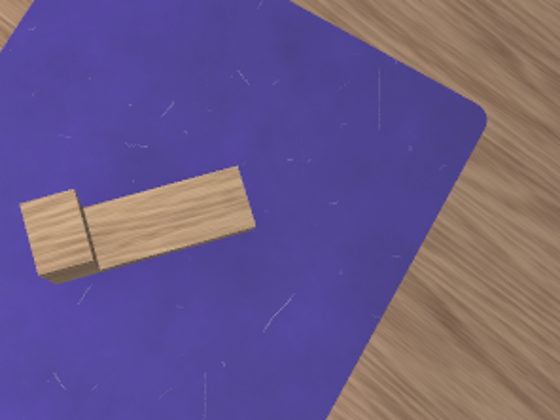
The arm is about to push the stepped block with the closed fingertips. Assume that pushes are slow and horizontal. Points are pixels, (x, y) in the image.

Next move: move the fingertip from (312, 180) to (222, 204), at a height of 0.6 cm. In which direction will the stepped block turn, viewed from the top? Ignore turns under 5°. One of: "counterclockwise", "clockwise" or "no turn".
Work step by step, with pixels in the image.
In the image, it goes mostly left.
The center of mass is at (112, 231).
The push's line passes through the center of mass.
Pushing left, through the center of mass, slides it with almost no turn.
Answer: no turn
